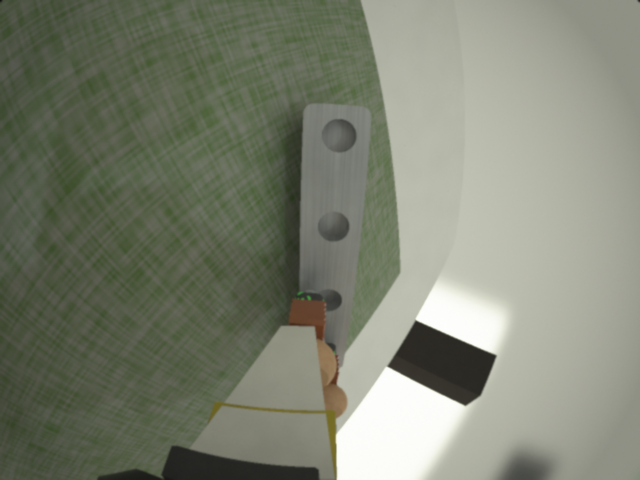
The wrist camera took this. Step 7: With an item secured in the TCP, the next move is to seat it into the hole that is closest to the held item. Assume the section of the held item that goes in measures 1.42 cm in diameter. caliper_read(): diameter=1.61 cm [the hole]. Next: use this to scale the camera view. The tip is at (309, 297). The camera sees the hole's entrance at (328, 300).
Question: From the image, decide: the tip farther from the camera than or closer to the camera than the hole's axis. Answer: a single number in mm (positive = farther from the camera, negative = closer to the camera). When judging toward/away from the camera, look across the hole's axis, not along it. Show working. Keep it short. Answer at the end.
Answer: Tip at (309, 297), hole at (328, 300)
Gap along the axis ≈ 0.1 mm
Pushed straight in, it lands at (309, 297)
Its miss has a component of 2.8 px closer to the camera
Scale that way ≈ 1.39 px/mm
Offset = 2.8 / 1.39 = 2.0 mm
Answer: -2.0
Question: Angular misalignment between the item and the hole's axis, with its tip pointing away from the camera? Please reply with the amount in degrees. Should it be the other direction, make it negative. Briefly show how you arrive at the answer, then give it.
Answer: If it were straight, the item would be seen about 35° from end-on
It's seen about 35° from end-on
Its tail end leans 35 - 35 = 0°
Answer: 0
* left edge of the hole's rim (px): (314, 300)
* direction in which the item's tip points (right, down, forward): [0.02, -0.42, 0.91]
